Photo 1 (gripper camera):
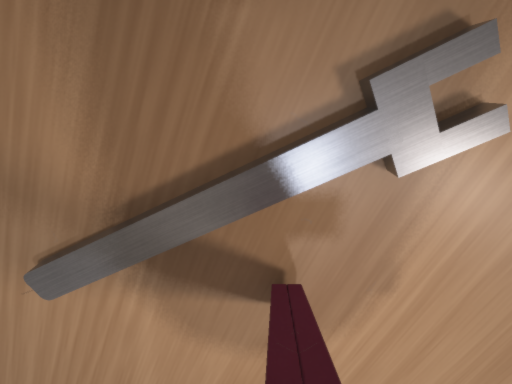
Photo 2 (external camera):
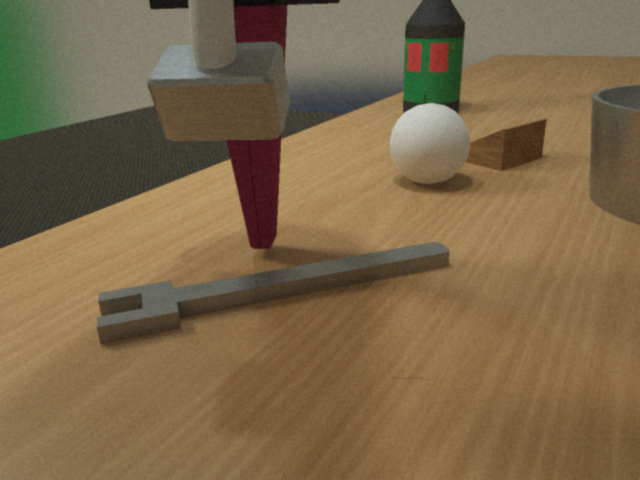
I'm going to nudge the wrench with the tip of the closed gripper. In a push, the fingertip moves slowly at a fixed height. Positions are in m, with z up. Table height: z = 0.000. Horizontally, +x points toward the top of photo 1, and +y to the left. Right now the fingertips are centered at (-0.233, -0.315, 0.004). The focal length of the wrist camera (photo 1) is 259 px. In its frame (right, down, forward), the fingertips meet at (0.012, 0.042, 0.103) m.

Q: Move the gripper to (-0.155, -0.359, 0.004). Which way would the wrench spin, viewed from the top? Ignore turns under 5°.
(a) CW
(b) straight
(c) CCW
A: c

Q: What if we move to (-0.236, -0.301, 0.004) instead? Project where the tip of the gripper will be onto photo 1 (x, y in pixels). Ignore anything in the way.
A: (249, 304)

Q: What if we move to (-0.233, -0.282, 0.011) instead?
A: (197, 310)

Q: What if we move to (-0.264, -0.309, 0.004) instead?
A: (267, 352)
